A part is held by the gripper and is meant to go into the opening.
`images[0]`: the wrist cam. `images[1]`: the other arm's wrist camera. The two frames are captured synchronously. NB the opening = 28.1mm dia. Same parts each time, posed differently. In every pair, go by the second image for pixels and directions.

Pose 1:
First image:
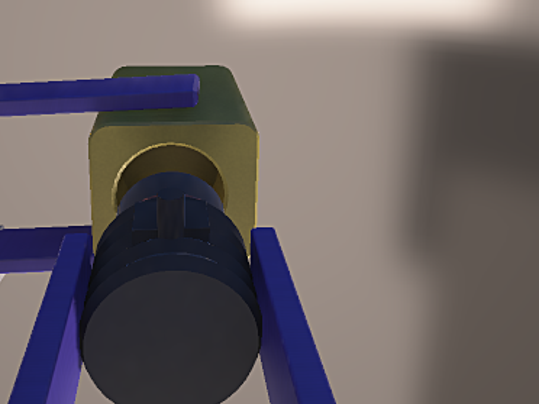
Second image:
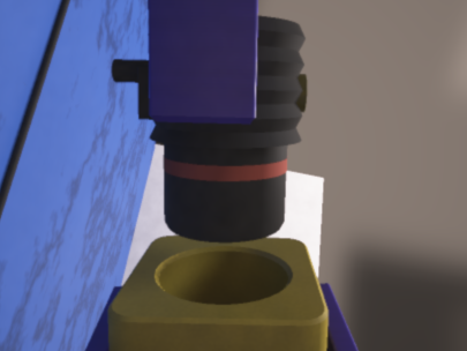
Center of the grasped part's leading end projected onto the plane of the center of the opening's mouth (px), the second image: [224, 270]

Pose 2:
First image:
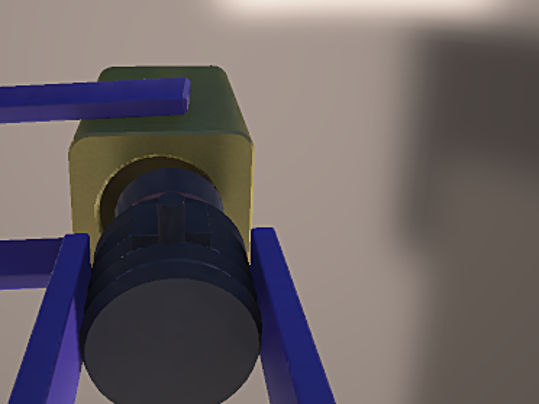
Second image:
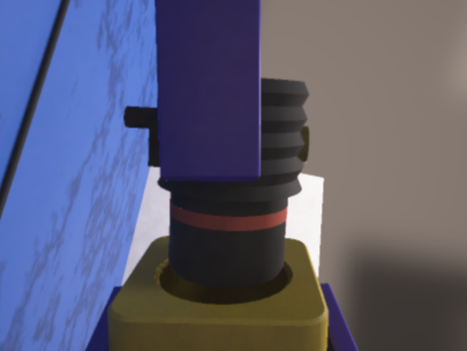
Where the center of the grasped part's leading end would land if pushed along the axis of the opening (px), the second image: [226, 266]

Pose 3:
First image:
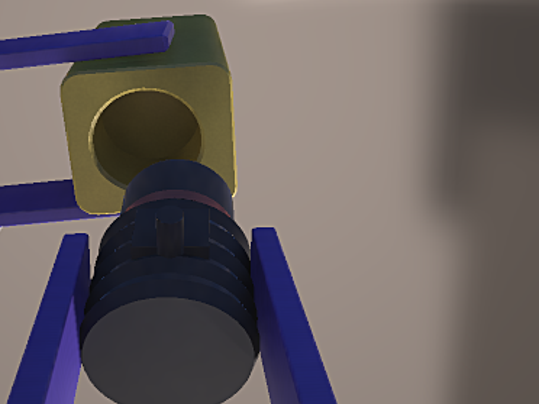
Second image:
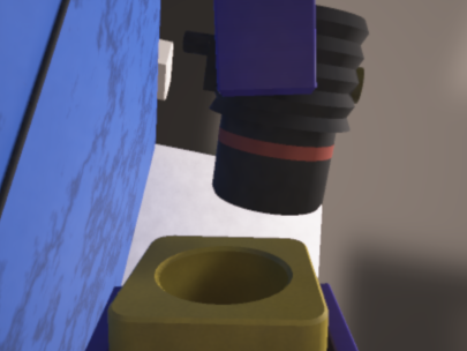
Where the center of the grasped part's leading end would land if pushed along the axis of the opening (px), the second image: [264, 258]

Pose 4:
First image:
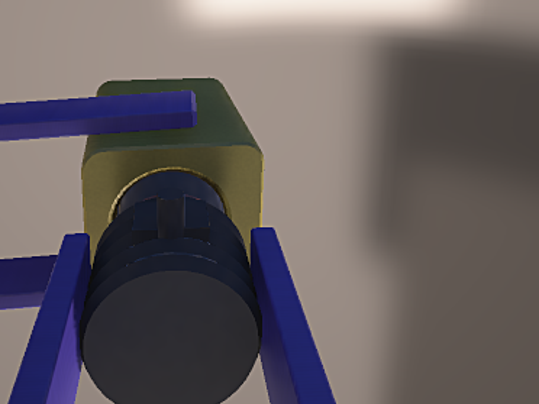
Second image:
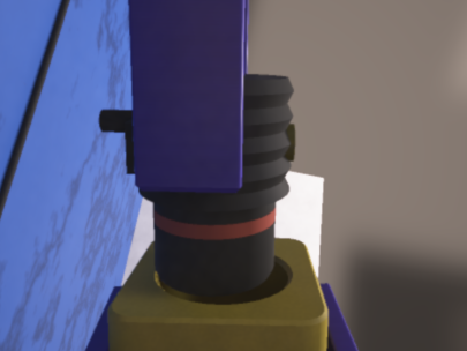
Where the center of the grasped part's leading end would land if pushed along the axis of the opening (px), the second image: [214, 270]

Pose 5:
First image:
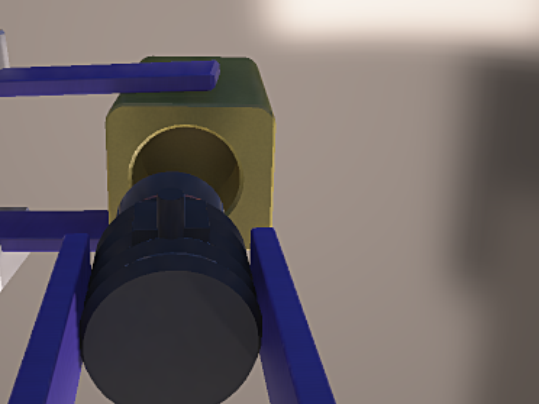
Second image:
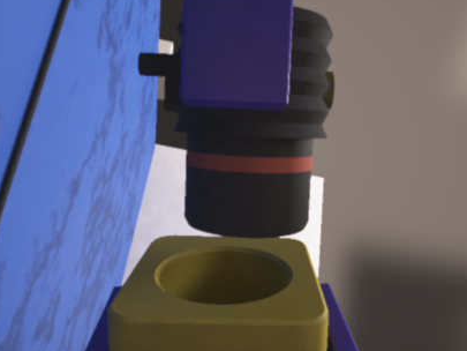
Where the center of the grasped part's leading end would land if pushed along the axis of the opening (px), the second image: [245, 277]

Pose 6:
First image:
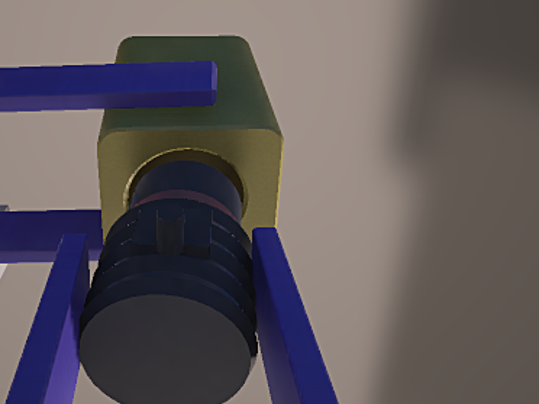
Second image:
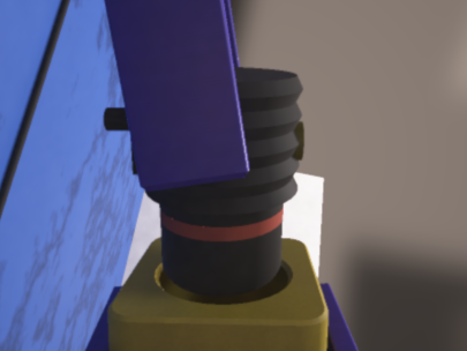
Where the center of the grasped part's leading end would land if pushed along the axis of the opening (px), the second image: [222, 270]
